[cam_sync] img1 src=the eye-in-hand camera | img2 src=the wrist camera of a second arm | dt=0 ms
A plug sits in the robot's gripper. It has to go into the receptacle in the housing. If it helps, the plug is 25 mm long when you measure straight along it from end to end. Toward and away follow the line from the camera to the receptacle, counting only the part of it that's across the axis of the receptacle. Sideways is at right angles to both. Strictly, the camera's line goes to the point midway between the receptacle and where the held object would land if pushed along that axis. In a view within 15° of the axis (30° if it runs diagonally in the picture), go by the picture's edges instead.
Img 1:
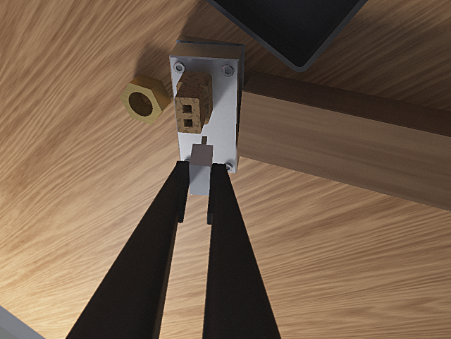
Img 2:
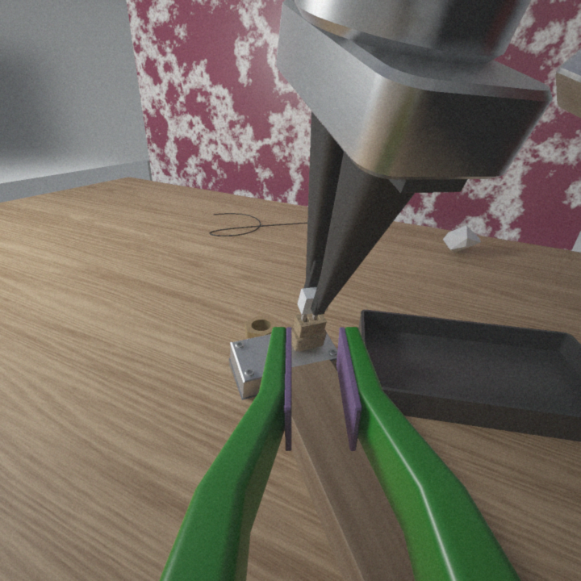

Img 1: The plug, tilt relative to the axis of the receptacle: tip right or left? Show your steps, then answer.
Tip at (204, 145)
20 mm back along its center line: (200, 172)
If it were straight, that would be at (195, 172)
The difference has a component of 4.8 px right
At about 2.31 px/mm, that's 4.8 / 2.31 = 2.1 mm
Its back end leans asin(2.1 / 20) = 6° that way, so its tip points left
Answer: Left
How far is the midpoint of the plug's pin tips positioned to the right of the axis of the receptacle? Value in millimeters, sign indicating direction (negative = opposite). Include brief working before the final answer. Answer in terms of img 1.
Tip at (204, 145), receptacle at (188, 116)
Gap along the axis ≈ 11.7 mm
Pushed straight in, it lands at (208, 131)
Its miss has a component of 24.8 px right
Scale that way ≈ 2.04 px/mm
Offset = 24.8 / 2.04 = 12.2 mm
Answer: 12.2
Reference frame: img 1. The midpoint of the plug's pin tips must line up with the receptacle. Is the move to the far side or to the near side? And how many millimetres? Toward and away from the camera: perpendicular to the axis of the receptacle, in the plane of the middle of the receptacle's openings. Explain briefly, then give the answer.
Img 1: tip at (204, 145), receptacle at (188, 116)
Img 2: tip at (308, 318), receptacle at (311, 318)
Let g be the gap along the axis, d the offset away from img 1's camera, and s the offset to the right in img 1
s ≈ 12.2 mm
In img 1 it looks 9.5 mm out along the axis: 0.56 g + 0.82 d - 0.05 s = 9.5
In img 2 it looks -0.4 mm out along the axis: 0.72 g - 0.15 d - 0.67 s = -0.4
Solving: g = 11.7 mm, d = 4.3 mm
Answer: 4.3 mm to the near side
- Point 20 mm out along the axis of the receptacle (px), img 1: (178, 139)
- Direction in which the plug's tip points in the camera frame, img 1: [0.02, -0.64, 0.76]
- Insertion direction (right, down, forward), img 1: [0.13, -0.64, 0.76]
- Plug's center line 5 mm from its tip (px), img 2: (310, 313)
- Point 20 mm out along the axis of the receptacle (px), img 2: (315, 297)
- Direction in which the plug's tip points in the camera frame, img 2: [-0.16, 0.69, 0.71]
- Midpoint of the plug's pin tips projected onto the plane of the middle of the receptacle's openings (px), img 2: (306, 330)
